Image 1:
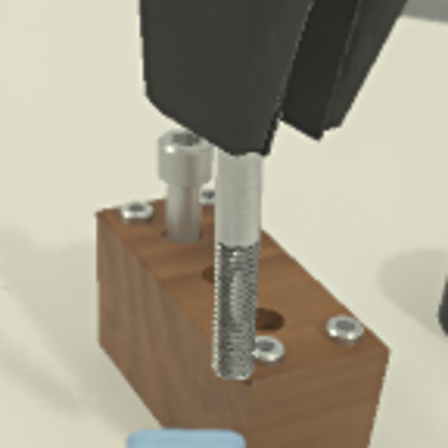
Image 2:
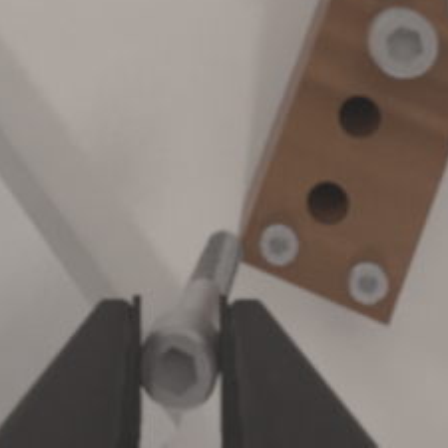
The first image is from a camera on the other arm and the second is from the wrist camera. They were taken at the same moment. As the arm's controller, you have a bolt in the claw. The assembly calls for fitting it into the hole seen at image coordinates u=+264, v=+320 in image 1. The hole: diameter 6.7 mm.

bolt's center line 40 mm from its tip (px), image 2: (178, 364)
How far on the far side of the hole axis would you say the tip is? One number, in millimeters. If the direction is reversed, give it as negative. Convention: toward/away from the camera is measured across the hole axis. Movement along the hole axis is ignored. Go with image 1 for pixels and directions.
-17
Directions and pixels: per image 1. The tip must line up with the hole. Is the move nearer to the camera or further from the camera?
further
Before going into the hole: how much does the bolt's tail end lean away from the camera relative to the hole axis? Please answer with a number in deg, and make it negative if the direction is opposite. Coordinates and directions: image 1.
-3
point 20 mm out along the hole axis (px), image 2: (334, 247)
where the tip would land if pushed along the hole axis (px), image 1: (232, 381)
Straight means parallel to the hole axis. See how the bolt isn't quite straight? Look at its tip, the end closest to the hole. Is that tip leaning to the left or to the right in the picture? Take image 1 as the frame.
Right
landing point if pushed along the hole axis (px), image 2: (225, 244)
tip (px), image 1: (233, 368)
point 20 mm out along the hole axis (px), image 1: (278, 199)
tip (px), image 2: (224, 249)
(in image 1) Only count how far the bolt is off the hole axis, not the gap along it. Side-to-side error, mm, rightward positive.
-4 mm
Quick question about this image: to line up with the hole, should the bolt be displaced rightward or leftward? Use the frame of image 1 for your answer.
It should be displaced rightward.
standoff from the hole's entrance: 2 mm
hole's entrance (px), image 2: (327, 203)
